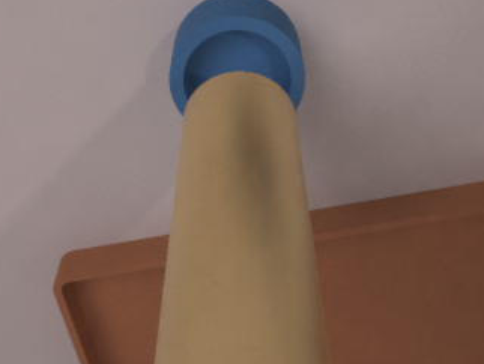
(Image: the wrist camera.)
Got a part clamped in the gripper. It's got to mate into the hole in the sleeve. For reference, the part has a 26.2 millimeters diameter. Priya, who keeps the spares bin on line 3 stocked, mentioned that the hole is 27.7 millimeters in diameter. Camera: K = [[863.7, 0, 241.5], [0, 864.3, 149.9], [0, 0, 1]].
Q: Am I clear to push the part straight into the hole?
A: Yes. It's lined up and straight, so push it straight in.
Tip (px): [239, 123]
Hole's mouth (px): [237, 81]
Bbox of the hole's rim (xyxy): [183, 30, 291, 129]
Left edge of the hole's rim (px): [183, 81]
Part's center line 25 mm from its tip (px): [240, 178]
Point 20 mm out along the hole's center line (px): [237, 115]
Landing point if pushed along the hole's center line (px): [239, 81]
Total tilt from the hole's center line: 0°
